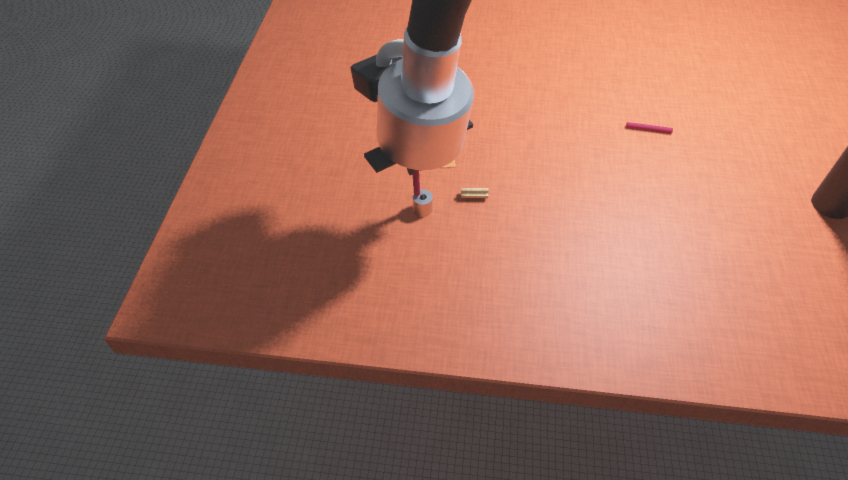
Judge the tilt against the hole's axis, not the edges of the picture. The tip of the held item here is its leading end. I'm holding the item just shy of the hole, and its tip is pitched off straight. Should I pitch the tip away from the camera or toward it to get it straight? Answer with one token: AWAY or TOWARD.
TOWARD
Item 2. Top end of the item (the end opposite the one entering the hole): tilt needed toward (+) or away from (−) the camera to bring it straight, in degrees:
-3°
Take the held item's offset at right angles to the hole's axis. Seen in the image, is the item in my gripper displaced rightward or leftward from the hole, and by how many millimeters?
Leftward, 5.7 mm
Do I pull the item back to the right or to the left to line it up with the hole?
right
